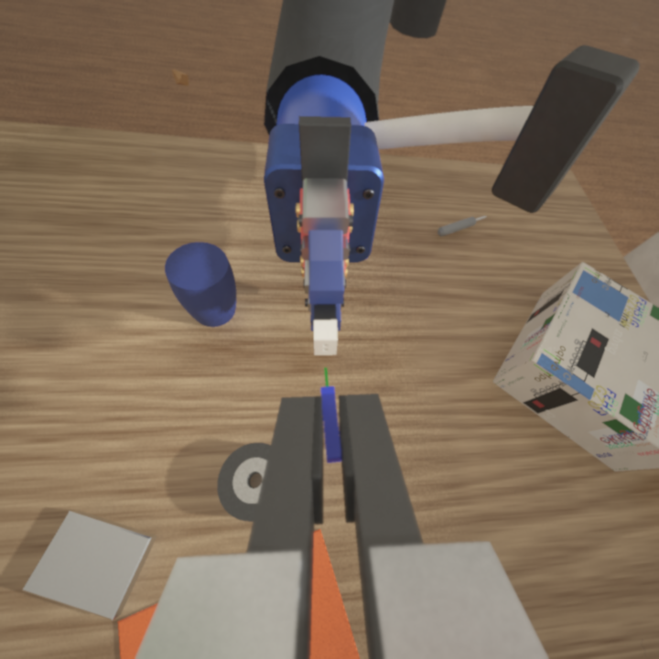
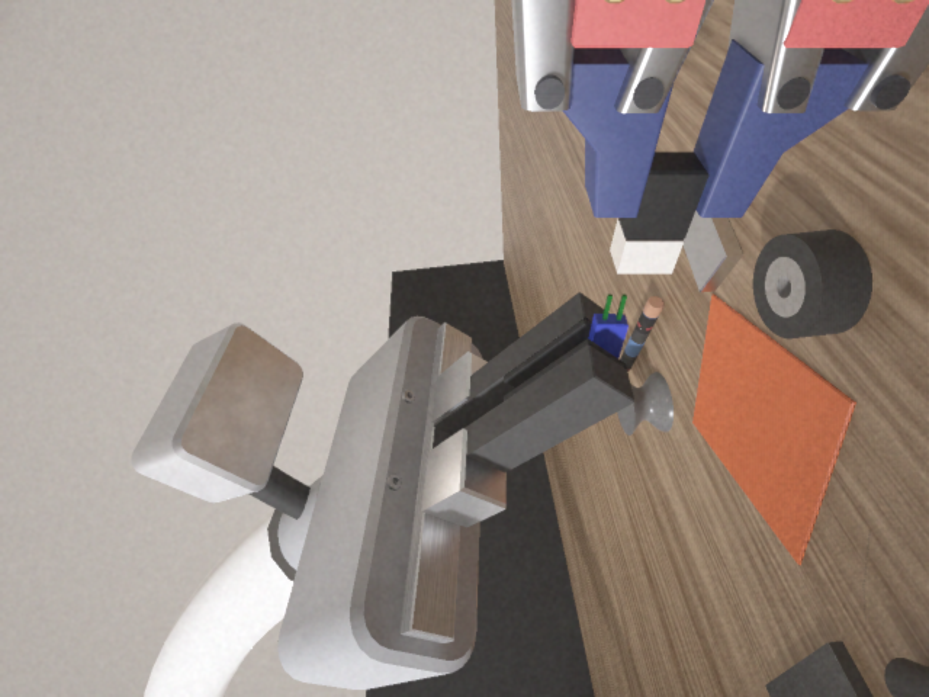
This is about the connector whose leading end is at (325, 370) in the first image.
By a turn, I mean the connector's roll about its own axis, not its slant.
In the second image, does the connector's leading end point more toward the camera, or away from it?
toward
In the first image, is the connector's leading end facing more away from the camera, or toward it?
away
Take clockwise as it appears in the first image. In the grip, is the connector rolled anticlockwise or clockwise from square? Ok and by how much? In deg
0 degrees
